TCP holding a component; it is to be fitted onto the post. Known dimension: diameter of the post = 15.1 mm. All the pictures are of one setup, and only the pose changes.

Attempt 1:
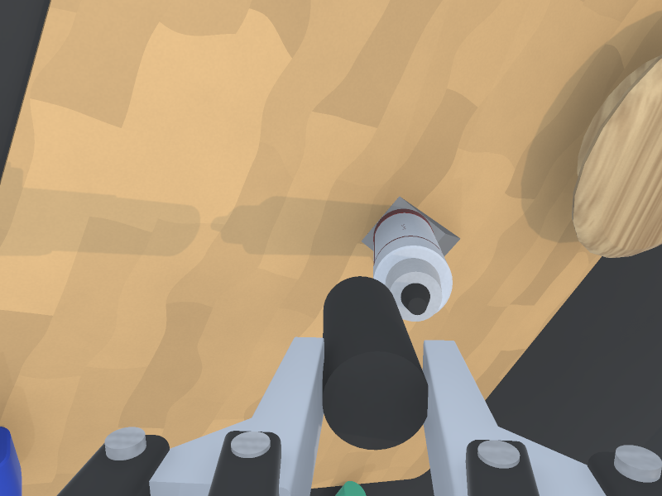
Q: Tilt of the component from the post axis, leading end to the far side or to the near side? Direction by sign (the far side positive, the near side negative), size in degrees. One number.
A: 1
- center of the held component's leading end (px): (359, 311)
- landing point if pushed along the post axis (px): (360, 307)

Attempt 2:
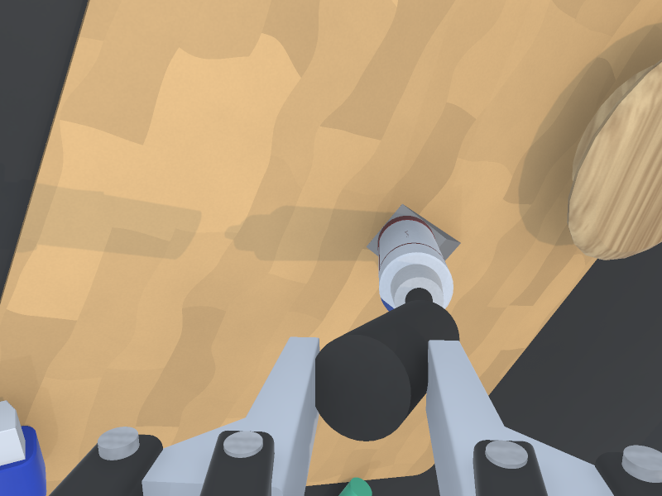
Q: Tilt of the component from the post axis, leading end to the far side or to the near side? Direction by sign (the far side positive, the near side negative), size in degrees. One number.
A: 15
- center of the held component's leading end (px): (422, 336)
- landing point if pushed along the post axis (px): (417, 315)

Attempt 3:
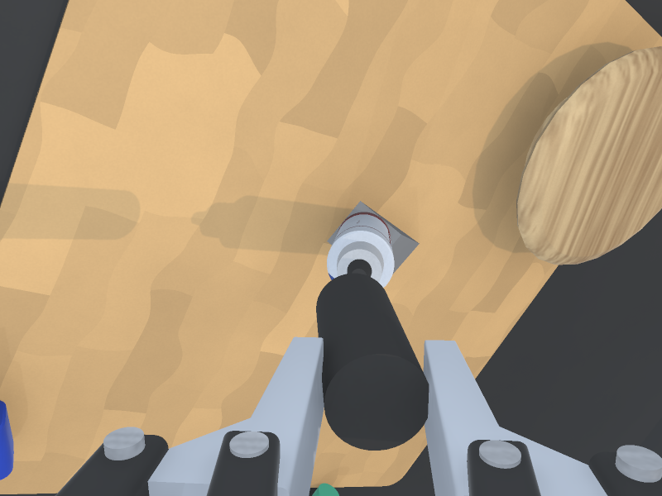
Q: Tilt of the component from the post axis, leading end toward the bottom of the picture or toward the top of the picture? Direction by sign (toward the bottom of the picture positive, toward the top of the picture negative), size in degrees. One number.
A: -5
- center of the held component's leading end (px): (352, 307)
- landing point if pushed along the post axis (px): (356, 282)
